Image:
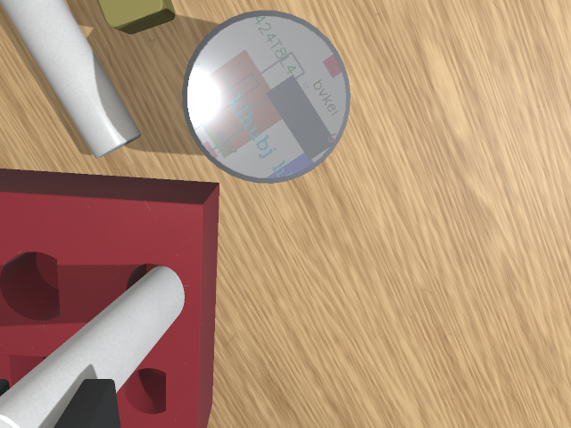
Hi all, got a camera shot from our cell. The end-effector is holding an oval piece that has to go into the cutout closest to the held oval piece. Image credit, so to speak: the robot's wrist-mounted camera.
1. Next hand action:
Tilt the oval piece's tail end 8° to the right, pivoting on its tip. Twist it 4° clockwise, as seen from its tail end. Move the oval piece 5.6 mm to the left. Then guide it straight in.
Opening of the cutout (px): (150, 293)
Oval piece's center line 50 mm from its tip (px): (92, 367)
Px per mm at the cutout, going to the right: 2.7
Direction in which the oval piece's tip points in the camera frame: [0.13, -0.23, 0.96]
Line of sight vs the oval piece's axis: 32°
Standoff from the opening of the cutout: 1.2 mm
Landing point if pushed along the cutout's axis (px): (165, 292)
